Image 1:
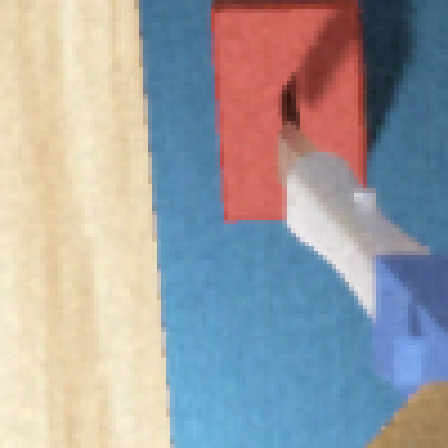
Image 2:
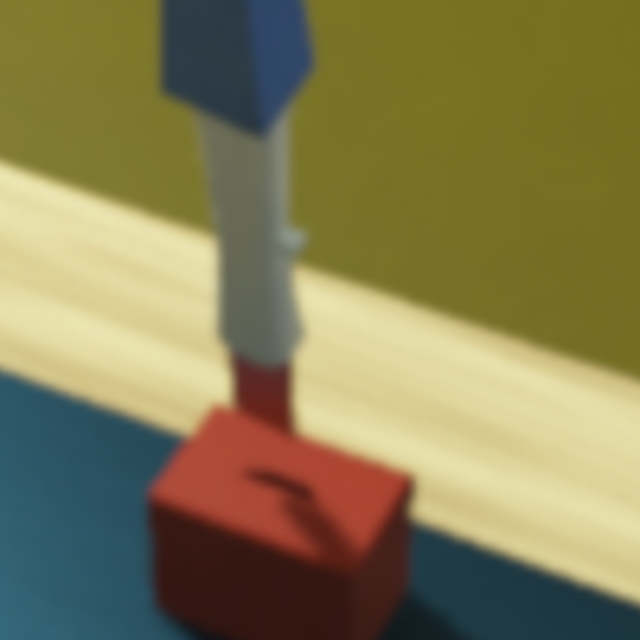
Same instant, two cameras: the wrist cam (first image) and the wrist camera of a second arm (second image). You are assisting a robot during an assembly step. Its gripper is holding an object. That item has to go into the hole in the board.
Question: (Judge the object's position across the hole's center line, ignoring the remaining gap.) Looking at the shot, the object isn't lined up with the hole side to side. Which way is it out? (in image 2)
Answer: Left
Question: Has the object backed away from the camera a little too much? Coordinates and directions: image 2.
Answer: Yes
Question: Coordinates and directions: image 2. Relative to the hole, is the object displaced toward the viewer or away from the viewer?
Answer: Away from the viewer
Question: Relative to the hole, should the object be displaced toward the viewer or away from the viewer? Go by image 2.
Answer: Toward the viewer
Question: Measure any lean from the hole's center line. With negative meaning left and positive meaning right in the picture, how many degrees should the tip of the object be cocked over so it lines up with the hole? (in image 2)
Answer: -3°
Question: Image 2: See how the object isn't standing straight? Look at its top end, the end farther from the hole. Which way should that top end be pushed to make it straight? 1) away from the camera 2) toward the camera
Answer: 1
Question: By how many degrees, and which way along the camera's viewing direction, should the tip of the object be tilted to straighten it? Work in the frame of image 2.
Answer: 15° toward the camera
